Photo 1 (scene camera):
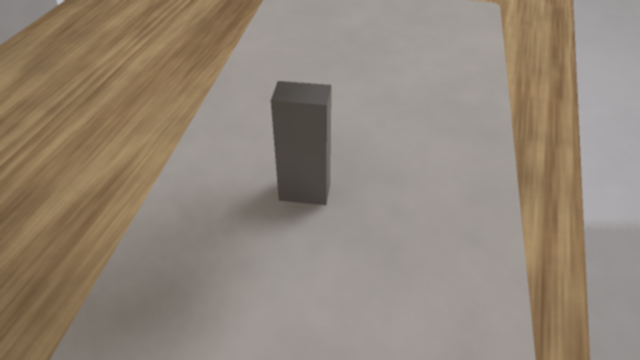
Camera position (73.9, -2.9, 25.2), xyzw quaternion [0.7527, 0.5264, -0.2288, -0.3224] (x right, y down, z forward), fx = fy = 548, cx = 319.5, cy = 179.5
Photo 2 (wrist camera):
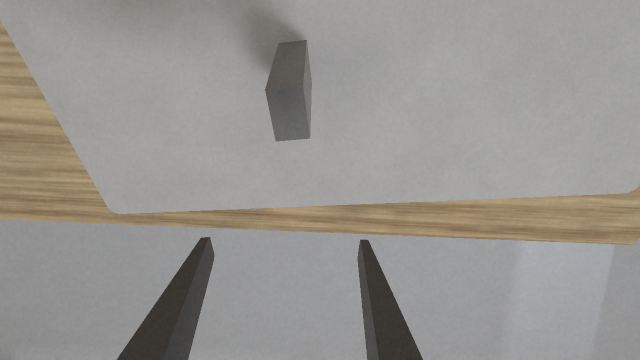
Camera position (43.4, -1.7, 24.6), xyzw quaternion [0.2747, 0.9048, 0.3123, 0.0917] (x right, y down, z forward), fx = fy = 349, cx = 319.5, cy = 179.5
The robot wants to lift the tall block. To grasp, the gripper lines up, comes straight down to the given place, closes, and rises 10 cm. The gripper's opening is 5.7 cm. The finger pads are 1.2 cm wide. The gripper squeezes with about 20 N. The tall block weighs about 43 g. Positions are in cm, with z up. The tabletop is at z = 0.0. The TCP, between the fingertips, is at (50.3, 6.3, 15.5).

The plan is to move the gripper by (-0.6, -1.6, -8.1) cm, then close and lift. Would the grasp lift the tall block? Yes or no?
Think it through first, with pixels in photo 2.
Open fingertips: (234, 111) and (339, 113)
Their height above the table: 7.4 cm
Way in: clear.
The fingers overlap it by 0.4 cm from their tips.
Width at the pads: 2.0 cm
Once gripped, the pads press on it head-on.
Weight: about 43 g
Center of mass: (292, 85), 0.1 cm horizontally from the middle of where it's gripped
The pads can hold that.
Answer: Yes
